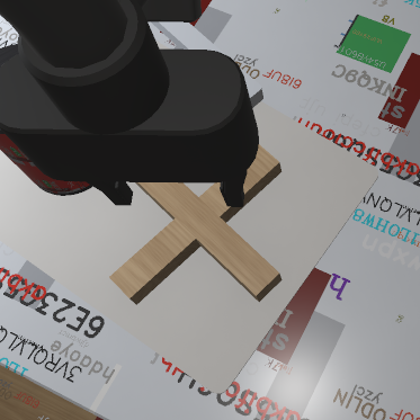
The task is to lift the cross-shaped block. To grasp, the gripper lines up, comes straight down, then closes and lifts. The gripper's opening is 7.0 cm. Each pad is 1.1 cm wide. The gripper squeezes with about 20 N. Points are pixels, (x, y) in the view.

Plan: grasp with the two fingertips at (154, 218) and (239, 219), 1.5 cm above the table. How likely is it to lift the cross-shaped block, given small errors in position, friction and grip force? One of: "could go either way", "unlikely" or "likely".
likely
